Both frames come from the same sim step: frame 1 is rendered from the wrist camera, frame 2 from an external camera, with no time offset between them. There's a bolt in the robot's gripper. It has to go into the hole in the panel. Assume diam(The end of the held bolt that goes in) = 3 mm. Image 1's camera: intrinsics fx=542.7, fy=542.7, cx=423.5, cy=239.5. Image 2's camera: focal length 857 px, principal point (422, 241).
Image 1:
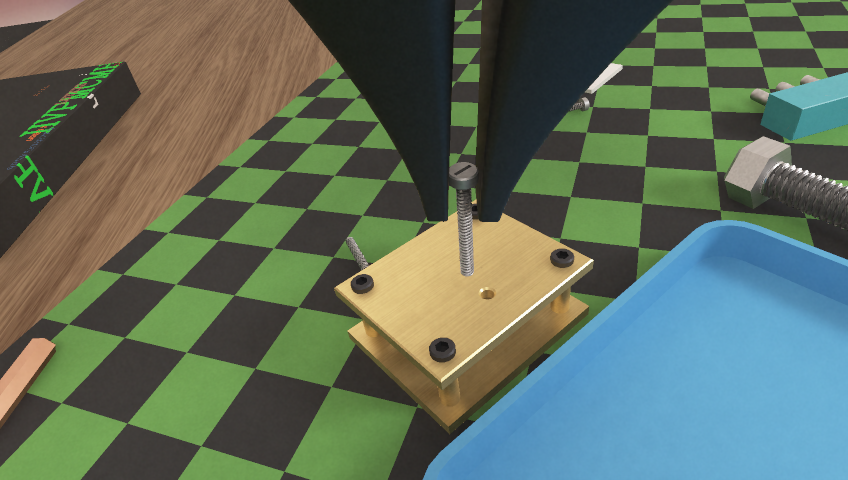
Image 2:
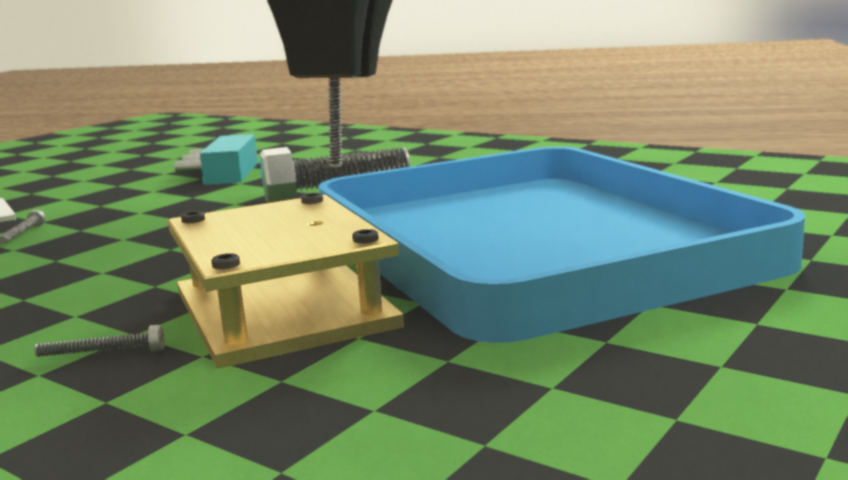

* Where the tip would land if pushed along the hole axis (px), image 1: (471, 320)
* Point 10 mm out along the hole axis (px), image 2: (311, 182)
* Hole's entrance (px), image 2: (315, 223)
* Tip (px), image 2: (335, 165)
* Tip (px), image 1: (467, 272)
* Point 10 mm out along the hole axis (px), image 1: (485, 262)
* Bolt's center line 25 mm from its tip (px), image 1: (463, 176)
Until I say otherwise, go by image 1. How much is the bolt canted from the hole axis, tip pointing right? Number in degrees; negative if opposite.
-2
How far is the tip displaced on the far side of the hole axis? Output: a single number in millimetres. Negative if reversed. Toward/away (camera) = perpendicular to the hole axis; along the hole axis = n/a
-8.5
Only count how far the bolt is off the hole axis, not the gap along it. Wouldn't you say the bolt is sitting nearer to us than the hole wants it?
Yes
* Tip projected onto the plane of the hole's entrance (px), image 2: (341, 229)
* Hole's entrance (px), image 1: (487, 293)
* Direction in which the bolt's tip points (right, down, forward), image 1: [0.08, 0.74, 0.67]
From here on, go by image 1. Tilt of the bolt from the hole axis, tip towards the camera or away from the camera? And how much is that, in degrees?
Away, 4 deg
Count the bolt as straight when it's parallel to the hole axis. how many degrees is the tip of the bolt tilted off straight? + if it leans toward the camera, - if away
-4°
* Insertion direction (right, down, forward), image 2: [0.06, 0.95, 0.30]
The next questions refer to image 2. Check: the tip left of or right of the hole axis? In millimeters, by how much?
Right, 5.9 mm
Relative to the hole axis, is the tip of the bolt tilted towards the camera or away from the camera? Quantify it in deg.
Towards, 1 deg
